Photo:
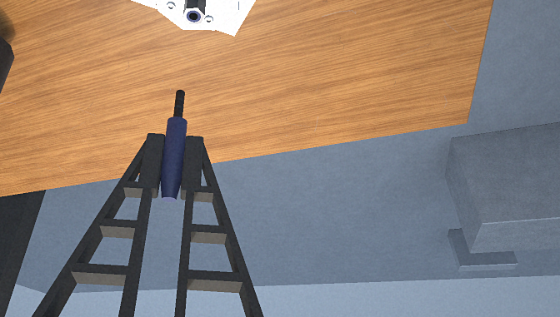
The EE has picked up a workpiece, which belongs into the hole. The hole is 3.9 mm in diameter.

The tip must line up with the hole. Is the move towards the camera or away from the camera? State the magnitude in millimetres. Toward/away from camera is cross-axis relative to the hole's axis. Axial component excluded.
towards, 5.4 mm
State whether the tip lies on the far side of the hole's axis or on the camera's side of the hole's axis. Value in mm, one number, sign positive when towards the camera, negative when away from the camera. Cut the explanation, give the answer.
-5.4
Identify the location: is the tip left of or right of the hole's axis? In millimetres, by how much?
left, 1.4 mm
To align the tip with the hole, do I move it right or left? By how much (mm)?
right, 1.4 mm
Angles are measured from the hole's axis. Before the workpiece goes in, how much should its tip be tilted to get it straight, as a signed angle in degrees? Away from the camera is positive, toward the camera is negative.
+4°
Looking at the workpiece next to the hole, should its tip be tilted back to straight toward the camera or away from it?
Its tip should be tilted back away from the camera.
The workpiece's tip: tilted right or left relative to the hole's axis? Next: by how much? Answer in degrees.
left, 1°
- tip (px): (180, 91)
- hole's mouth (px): (193, 16)
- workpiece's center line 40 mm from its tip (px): (170, 187)
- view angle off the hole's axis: 39°
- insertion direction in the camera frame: [0.06, -0.82, 0.57]
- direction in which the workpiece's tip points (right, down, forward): [0.05, -0.86, 0.51]
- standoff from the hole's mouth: 38.5 mm
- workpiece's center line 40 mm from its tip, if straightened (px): (168, 184)
